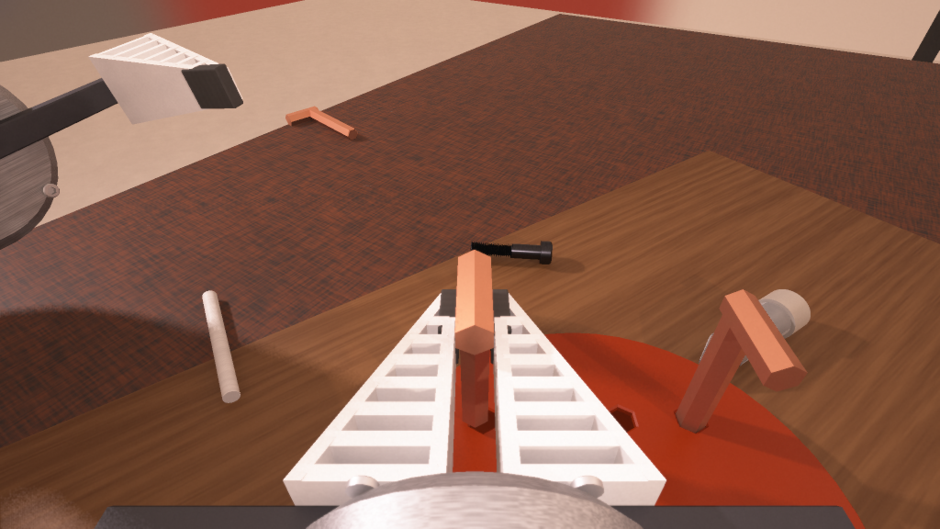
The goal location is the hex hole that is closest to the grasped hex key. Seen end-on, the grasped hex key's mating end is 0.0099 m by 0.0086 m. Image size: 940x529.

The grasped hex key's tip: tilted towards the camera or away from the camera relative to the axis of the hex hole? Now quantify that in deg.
0°
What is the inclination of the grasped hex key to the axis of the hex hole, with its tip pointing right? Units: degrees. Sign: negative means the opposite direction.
0
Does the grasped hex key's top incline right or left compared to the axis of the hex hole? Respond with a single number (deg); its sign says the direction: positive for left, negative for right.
0
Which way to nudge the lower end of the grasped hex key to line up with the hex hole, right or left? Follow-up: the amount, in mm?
2.7 mm right
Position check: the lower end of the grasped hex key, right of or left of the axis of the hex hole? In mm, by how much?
2.7 mm left
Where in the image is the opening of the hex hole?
(482, 418)
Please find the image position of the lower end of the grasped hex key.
(475, 415)
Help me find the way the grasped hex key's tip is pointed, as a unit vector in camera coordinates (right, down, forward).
[0.00, 0.77, 0.63]
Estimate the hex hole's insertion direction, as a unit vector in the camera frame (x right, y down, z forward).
[0.00, 0.77, 0.63]
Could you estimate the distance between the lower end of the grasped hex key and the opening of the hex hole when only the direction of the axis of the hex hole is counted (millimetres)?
2.1
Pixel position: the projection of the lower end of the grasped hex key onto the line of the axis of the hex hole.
(482, 415)
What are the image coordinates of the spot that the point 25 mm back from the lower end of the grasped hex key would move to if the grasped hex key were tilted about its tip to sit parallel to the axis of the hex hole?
(475, 369)
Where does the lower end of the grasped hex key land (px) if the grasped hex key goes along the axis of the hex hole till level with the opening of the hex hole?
(475, 419)
